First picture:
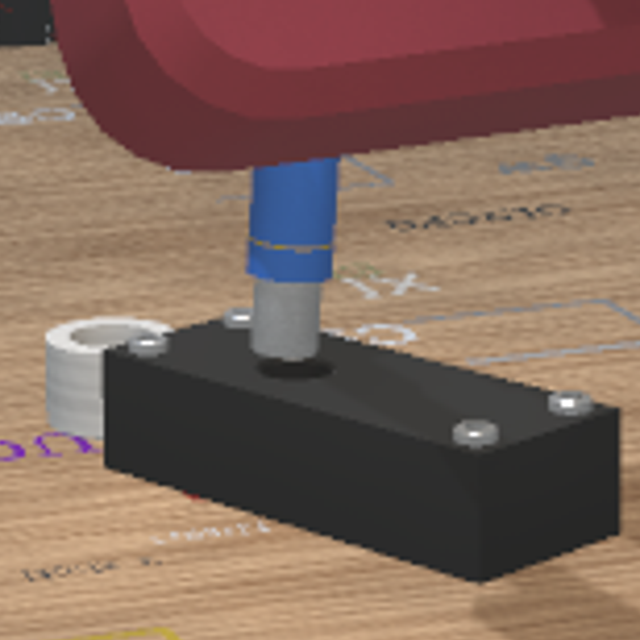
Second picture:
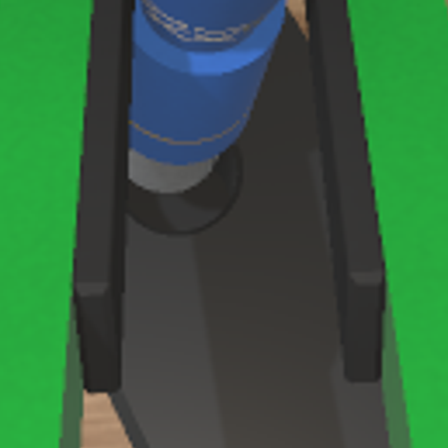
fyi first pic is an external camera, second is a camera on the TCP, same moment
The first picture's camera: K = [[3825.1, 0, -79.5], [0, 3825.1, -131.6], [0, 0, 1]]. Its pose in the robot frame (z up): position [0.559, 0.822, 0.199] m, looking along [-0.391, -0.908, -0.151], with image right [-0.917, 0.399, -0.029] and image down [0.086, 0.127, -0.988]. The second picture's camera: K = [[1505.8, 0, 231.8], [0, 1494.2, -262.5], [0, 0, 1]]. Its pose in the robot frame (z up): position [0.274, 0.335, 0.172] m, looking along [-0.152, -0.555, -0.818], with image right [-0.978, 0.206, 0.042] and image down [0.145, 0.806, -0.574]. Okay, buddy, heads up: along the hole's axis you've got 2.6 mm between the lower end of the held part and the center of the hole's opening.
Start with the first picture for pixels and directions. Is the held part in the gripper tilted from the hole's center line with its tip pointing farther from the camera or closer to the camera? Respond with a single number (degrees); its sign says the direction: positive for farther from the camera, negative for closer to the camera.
-1.7

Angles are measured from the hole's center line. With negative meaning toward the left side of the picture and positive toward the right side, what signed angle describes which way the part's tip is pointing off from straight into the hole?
-4.4°

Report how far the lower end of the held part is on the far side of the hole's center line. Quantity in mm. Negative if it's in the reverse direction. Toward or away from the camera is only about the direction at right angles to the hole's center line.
1.6
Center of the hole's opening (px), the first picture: (295, 368)
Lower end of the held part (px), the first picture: (283, 350)
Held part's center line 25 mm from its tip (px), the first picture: (293, 202)
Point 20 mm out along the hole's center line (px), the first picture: (293, 250)
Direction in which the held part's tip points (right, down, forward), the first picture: [-0.05, 0.99, 0.13]
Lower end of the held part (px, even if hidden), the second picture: (165, 141)
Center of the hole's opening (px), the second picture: (177, 169)
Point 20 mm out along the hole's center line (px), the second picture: (180, 96)
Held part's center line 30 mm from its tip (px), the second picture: (196, 17)
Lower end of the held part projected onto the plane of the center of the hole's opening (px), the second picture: (165, 149)
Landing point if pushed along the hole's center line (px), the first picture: (284, 365)
